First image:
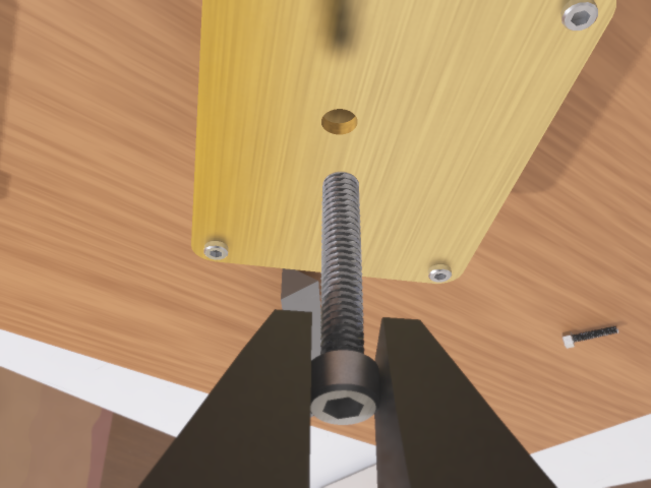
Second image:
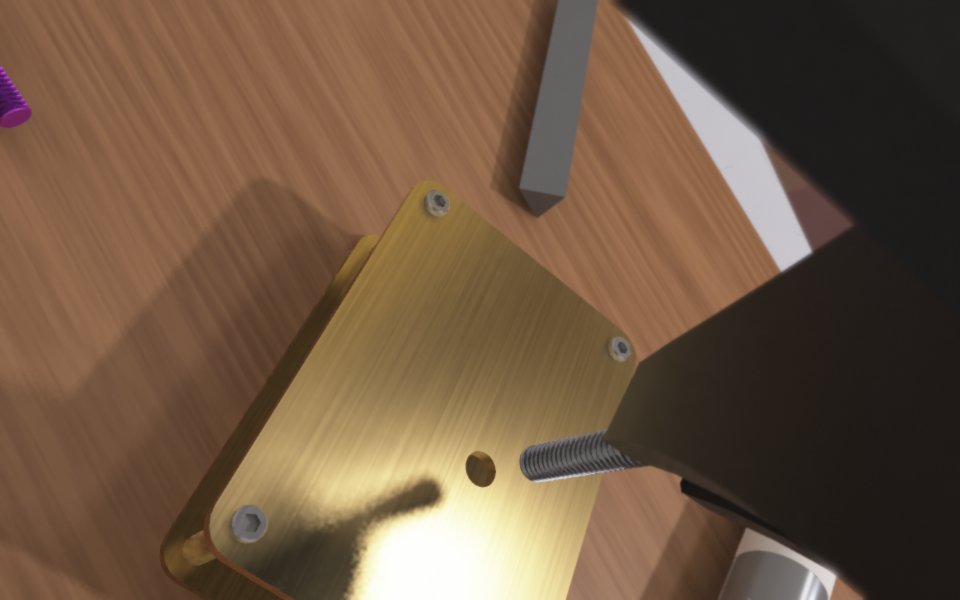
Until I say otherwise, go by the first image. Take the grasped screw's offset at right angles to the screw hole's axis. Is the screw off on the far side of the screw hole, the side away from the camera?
No

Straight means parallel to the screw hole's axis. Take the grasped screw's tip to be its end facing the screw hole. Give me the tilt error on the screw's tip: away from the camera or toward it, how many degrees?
Away from the camera, 8°
